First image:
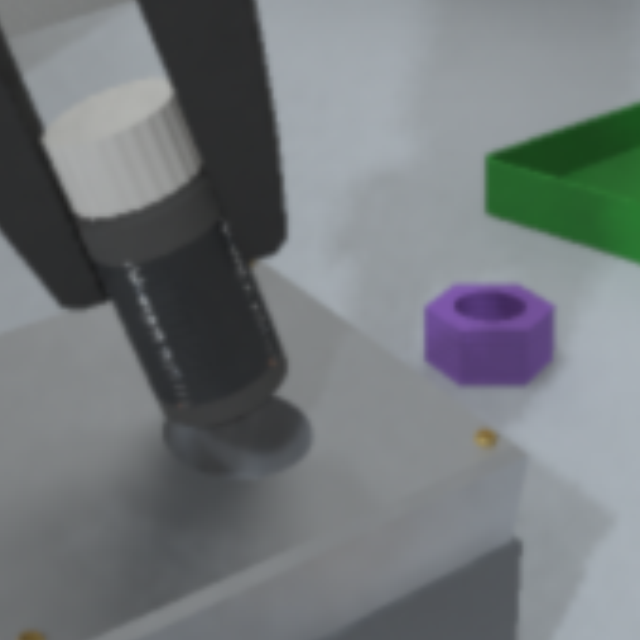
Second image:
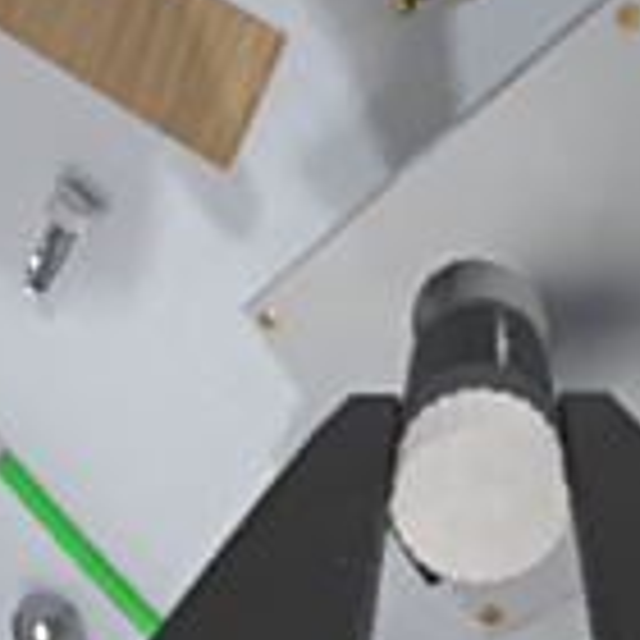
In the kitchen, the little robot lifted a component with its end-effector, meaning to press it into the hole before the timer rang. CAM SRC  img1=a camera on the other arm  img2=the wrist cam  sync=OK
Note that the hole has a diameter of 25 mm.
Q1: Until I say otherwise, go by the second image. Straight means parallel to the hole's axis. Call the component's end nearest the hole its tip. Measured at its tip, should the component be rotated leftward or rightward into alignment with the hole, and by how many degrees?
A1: Rightward, 21.9°

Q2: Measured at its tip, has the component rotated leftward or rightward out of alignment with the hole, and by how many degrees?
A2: Leftward, 21.9°

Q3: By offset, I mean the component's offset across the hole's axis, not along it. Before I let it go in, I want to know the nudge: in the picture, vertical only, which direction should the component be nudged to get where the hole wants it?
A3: Up

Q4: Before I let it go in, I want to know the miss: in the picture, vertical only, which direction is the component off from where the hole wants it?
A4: Down

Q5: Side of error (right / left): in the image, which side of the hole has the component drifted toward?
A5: Right

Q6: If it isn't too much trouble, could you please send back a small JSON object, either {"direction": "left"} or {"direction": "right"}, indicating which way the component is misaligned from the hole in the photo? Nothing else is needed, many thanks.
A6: {"direction": "right"}

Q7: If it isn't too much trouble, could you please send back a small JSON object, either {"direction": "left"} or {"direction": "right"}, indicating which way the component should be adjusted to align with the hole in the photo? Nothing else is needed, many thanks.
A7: {"direction": "left"}
